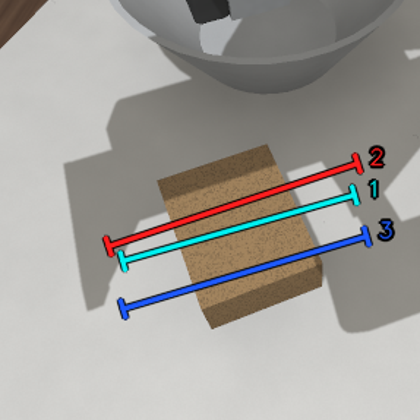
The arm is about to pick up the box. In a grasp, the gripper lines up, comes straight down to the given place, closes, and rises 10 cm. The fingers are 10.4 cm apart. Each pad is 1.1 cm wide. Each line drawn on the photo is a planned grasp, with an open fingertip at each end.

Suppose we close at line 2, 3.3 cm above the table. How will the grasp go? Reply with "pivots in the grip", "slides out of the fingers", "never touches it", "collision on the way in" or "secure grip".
never touches it
